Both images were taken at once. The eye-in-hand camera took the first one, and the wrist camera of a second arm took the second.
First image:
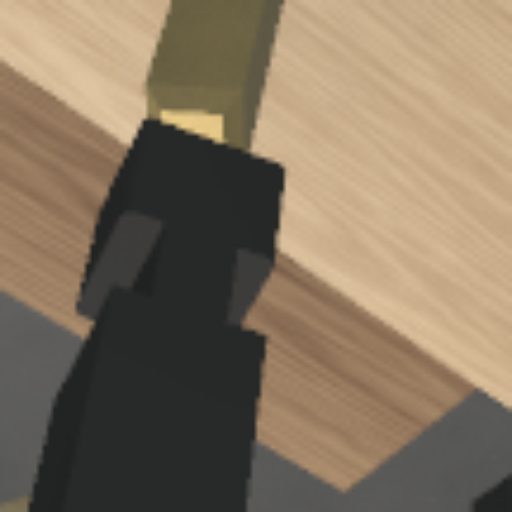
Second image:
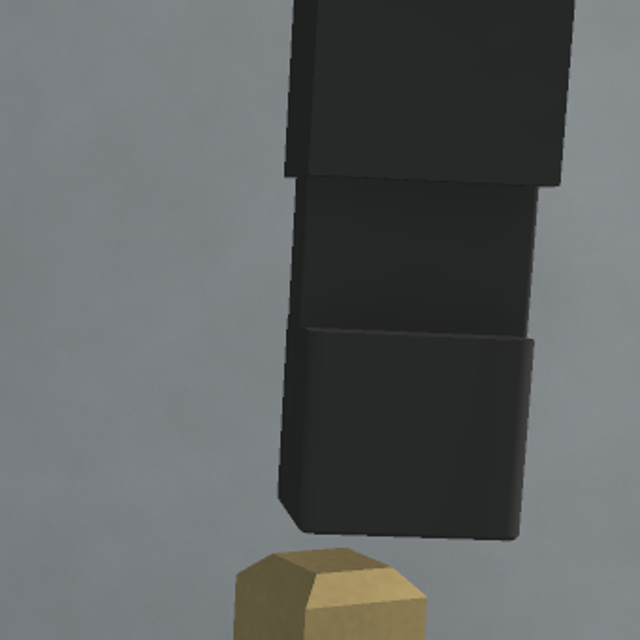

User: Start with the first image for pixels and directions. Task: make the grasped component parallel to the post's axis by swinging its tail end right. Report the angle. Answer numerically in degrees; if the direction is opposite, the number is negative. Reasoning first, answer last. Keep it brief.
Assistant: Leading end at (191, 191)
30 mm back along its center line: (152, 403)
If it were straight, that would be at (137, 396)
The difference has a component of 16.1 px right
At about 10.55 px/mm, that's 16.1 / 10.55 = 1.5 mm
Its tail end leans asin(1.5 / 30) = 3° that way, so its leading end points left
Answer: -3
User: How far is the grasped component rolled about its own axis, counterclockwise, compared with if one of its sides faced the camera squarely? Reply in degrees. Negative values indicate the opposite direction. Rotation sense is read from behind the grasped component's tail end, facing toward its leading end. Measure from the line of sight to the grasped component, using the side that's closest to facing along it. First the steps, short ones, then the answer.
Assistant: Across its leading end, its midline runs from (119, 166) to (261, 215)
Square to the camera, that would run from (116, 178) to (265, 204)
So it's rolled about 13° clockwise
Answer: -13
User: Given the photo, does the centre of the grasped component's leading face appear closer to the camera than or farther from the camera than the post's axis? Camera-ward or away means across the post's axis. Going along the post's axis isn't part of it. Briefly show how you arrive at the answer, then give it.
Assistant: The first image: leading end at (191, 191), post at (193, 137)
The second image: leading end at (392, 519), post at (332, 560)
Let g be the gap along the axis, d the offset away from the first image's camera, and s the offset to the right in the first image
s ≈ 1.3 mm
In the first image it looks 5.7 mm out along the axis: 0.64 g + 0.76 d = 5.7
In the second image it looks 3.4 mm out along the axis: 0.97 g + 0.07 d + 0.22 s = 3.4
Solving: g = 2.8 mm, d = 5.1 mm
Answer: farther
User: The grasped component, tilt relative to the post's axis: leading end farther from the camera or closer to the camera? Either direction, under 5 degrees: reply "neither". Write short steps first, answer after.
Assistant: If it were straight, the grasped component would be seen about 42° from end-on
It's seen about 43° from end-on
Its tail end leans 43 - 42 = 1° farther from the camera, so its leading end points closer to the camera
Answer: neither
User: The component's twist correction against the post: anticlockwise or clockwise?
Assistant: The twist correction is anticlockwise.
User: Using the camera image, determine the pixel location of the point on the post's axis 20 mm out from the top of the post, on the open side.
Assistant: (159, 263)
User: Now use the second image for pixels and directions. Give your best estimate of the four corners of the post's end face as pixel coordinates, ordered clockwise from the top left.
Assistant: (272, 553), (346, 547), (392, 567), (316, 573)
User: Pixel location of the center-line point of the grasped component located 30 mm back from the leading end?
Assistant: (419, 121)
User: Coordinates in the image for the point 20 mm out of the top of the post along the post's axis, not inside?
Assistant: (348, 297)
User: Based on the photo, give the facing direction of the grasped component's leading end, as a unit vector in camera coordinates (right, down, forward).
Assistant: [-0.05, 0.98, 0.18]
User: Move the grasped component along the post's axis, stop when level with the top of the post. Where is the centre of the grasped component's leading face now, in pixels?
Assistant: (389, 555)
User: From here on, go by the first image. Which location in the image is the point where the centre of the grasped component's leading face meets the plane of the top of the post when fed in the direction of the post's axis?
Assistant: (195, 174)
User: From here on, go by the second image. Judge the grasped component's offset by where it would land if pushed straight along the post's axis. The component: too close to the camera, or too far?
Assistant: Too far
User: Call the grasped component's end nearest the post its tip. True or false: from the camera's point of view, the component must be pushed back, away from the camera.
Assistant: False
